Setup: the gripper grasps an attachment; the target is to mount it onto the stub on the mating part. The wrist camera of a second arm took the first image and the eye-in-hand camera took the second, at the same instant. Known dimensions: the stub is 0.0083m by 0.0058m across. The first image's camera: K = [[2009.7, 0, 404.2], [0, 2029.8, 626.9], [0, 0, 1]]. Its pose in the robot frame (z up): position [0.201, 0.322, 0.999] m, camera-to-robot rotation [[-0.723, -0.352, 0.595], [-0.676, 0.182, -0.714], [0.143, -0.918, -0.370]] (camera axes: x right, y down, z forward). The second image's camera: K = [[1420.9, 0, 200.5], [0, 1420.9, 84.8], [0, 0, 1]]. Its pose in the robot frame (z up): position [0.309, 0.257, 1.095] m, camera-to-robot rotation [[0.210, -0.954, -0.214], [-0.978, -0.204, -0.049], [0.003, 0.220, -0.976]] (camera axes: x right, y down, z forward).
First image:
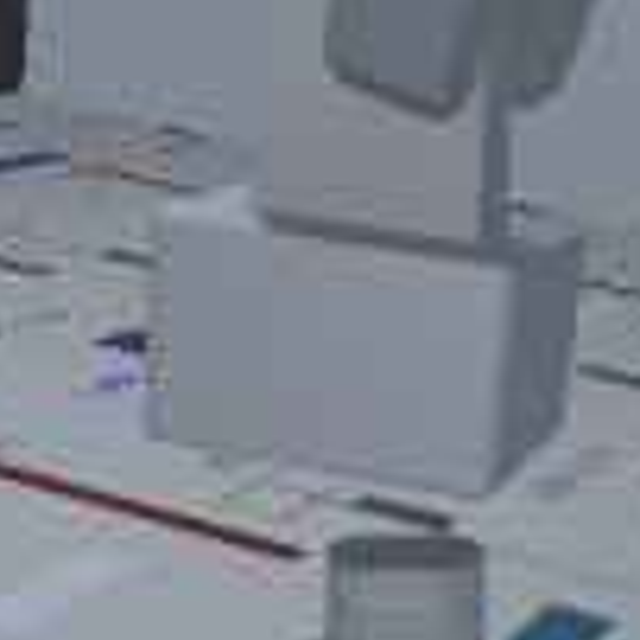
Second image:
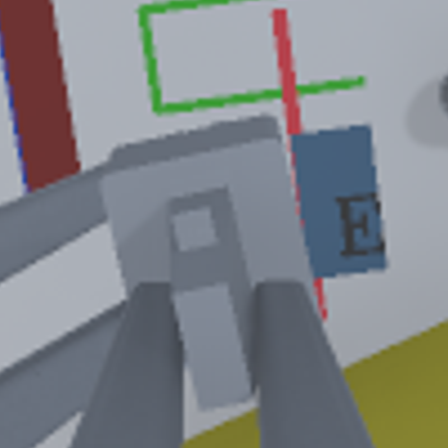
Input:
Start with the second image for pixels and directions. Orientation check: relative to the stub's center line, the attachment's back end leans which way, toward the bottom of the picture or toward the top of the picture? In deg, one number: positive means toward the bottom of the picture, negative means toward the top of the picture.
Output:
4
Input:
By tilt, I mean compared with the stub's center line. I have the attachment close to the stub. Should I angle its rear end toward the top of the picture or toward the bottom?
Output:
Top
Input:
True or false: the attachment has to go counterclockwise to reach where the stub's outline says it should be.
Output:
True.
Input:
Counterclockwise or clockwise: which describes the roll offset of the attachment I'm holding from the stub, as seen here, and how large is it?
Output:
Clockwise, 18°.
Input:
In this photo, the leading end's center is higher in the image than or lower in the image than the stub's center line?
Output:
higher
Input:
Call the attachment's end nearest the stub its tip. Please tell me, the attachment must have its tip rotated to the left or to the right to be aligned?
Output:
To the right.
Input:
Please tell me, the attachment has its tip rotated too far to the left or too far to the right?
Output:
Too far to the left.
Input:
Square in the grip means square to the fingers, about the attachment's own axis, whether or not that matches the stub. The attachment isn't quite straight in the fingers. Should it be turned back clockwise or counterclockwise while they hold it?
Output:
It should be turned back clockwise, 12 degrees.
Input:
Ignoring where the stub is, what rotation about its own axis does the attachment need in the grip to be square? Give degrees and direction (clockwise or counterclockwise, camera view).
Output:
12° clockwise
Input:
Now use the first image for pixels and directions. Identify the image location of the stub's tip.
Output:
[404, 551]
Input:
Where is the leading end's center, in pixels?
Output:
[360, 433]
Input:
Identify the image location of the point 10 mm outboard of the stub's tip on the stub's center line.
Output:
[404, 361]
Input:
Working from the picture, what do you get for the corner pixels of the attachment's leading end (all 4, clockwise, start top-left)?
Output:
[134, 437], [254, 373], [567, 428], [487, 504]
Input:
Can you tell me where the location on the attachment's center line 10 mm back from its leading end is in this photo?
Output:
[377, 241]
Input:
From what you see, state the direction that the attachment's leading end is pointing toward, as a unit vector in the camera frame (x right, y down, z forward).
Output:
[-0.09, 0.93, 0.36]
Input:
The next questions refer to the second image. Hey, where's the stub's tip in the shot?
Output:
[200, 249]
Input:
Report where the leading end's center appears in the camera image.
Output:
[213, 224]
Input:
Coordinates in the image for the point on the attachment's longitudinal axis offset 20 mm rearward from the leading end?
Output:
[213, 291]
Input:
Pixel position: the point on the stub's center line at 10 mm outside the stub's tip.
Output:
[194, 272]
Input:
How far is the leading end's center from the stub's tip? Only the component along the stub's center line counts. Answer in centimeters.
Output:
0.55 cm
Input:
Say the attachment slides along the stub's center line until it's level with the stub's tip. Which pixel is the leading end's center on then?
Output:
[215, 213]
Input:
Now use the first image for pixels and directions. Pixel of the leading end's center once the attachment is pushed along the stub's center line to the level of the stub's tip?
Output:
[361, 532]
